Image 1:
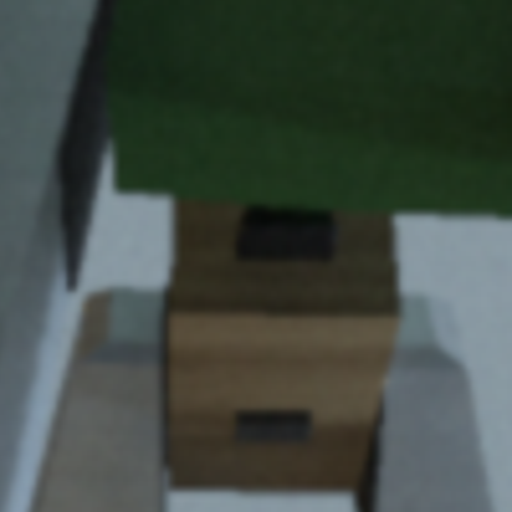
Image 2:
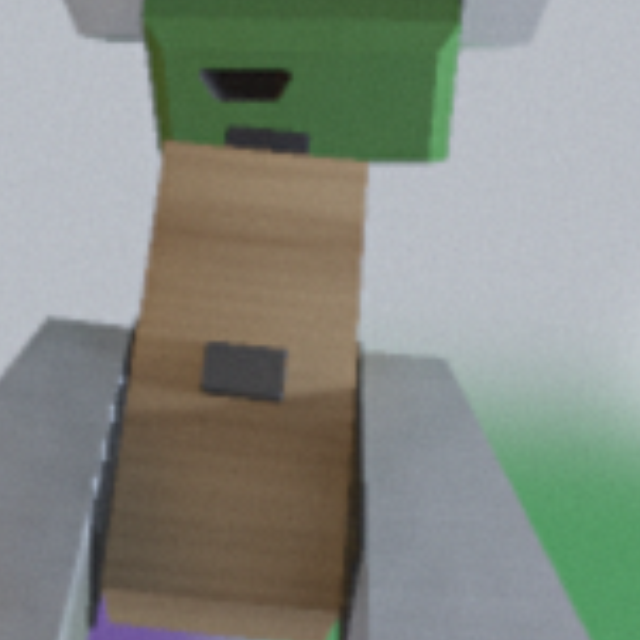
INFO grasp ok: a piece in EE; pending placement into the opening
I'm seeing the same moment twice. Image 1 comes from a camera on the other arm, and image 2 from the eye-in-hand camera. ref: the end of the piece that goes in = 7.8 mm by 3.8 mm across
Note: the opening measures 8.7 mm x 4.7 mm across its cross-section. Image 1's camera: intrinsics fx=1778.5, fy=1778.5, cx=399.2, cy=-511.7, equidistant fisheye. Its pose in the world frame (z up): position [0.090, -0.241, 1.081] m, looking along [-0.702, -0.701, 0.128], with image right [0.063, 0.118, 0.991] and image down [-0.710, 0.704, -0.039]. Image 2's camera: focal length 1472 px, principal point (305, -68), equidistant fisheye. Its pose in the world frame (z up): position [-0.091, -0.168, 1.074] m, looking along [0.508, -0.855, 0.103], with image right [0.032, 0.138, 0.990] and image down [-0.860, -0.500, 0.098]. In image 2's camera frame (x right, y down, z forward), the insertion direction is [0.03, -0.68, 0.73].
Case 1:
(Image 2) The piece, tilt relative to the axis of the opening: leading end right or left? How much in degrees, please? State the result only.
right, 2°
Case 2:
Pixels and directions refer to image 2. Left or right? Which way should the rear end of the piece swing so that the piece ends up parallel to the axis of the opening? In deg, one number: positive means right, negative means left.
2
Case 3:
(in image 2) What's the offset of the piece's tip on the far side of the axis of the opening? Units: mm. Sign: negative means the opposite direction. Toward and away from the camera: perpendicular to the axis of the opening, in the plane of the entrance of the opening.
0
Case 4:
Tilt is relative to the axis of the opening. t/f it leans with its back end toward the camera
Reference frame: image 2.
false
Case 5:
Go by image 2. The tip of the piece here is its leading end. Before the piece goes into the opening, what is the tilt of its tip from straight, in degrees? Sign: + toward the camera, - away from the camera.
+8°
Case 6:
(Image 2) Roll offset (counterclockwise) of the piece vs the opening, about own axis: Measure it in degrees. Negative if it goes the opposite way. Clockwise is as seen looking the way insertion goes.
-5
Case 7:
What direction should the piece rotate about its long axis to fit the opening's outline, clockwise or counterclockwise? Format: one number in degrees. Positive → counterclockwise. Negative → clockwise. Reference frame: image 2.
5
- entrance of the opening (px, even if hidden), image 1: (258, 149)
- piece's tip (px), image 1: (288, 208)
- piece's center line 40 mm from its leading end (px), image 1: (263, 412)
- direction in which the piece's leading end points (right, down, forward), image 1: [0.11, -0.80, -0.59]
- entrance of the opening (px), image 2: (246, 85)
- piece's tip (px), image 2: (267, 138)
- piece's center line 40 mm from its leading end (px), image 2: (223, 566)
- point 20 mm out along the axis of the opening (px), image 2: (232, 260)
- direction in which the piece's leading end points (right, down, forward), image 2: [0.08, -0.78, 0.62]
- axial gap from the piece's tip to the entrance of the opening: 7 mm
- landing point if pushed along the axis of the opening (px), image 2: (271, 84)
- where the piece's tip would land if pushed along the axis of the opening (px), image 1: (290, 154)
